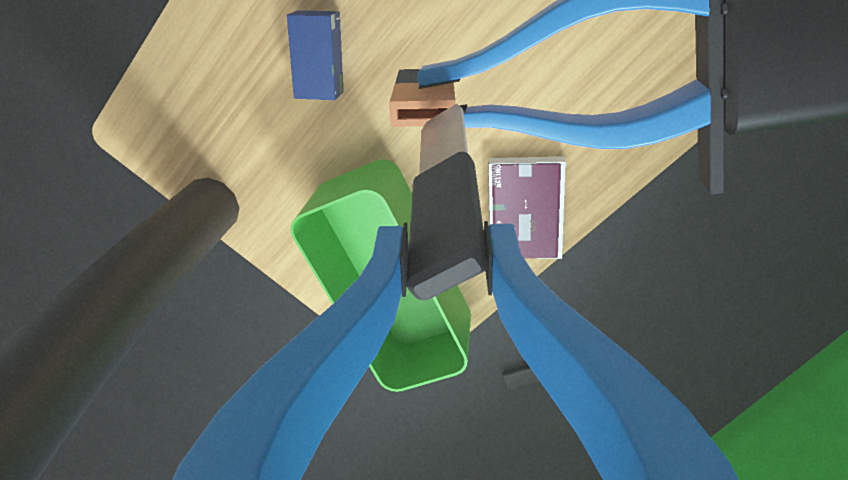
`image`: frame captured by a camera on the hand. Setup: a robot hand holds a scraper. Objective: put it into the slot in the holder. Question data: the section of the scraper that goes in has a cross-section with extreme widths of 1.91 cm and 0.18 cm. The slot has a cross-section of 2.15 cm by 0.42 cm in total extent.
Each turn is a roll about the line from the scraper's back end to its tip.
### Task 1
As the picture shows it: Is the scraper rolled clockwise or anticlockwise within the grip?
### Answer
Anticlockwise
